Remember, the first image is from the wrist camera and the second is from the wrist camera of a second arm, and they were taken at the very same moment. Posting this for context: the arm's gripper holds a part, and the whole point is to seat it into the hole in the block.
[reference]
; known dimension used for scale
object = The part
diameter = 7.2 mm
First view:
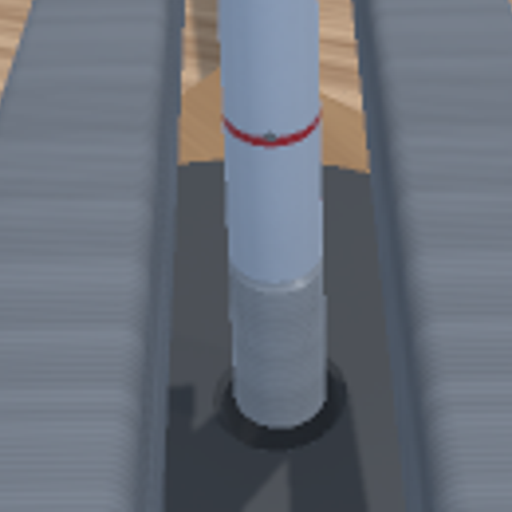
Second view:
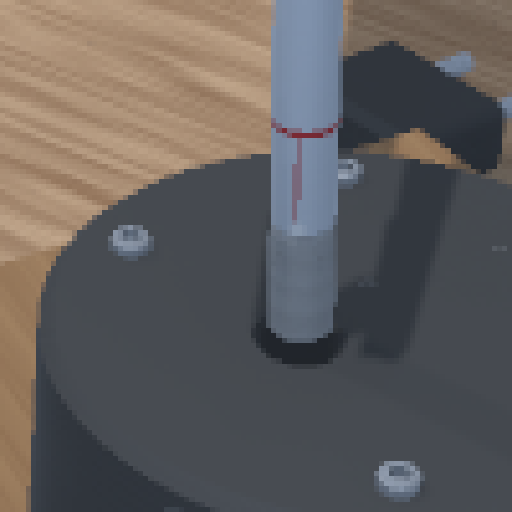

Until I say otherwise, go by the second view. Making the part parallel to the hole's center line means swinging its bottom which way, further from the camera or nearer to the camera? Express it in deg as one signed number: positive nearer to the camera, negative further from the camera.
-1

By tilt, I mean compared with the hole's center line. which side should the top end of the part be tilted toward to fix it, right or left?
right
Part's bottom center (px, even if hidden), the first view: (280, 401)
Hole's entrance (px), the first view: (280, 395)
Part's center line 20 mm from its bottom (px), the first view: (273, 190)
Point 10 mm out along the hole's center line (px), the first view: (266, 294)
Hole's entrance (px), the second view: (300, 337)
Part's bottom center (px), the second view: (301, 329)
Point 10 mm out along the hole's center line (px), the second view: (308, 262)
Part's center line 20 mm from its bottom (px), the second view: (304, 176)
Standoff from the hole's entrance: 0.4 mm
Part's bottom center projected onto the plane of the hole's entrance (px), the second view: (300, 332)
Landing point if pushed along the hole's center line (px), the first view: (280, 404)

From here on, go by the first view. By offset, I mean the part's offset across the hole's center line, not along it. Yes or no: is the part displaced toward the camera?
Yes

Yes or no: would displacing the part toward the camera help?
No

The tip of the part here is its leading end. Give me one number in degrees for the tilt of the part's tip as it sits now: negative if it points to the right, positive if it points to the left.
+4°
